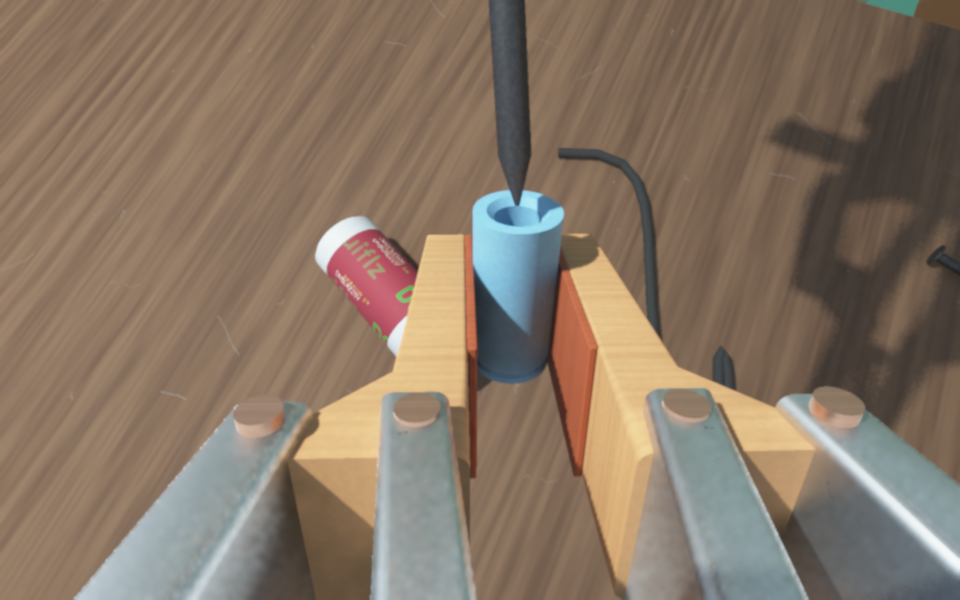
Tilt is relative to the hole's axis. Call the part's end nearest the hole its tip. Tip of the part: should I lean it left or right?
Left.
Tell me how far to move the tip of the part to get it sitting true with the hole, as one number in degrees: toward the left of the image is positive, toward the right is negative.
6°
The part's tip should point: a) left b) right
a
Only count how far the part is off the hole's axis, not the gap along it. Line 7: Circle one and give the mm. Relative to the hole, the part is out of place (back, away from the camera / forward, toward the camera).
Forward, toward the camera, 2.1 mm
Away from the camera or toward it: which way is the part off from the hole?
toward
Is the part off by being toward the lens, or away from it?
Toward the lens, 2.1 mm.
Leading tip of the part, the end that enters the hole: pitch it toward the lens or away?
Away
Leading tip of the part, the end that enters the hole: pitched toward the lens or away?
Toward the lens
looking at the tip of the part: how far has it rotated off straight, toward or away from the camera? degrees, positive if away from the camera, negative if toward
-18°
